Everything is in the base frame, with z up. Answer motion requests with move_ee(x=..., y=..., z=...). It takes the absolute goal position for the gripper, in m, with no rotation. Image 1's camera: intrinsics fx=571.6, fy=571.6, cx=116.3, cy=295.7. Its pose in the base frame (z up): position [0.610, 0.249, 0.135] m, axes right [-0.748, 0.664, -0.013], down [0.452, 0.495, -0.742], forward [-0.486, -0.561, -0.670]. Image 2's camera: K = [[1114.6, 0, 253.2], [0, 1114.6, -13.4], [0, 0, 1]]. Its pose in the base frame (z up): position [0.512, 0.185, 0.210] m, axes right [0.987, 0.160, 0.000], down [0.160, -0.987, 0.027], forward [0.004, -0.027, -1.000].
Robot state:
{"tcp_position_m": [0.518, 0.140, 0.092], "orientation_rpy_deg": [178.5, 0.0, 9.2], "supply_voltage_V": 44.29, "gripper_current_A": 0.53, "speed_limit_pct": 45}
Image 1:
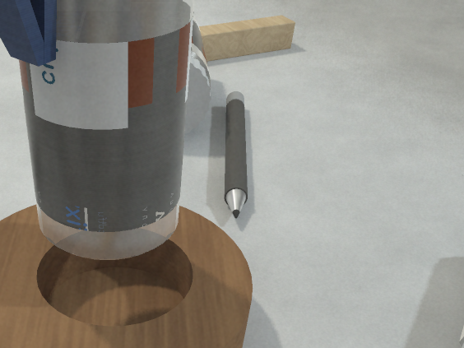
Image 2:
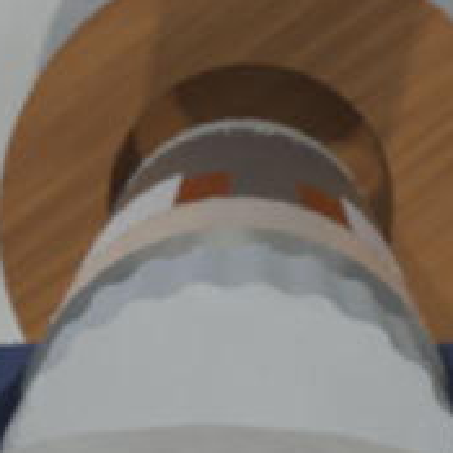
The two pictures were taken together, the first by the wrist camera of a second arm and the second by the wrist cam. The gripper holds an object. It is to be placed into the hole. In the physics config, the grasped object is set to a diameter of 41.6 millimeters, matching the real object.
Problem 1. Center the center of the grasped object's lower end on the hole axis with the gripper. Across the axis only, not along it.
move_ee(x=0.519, y=0.143, z=0.092)
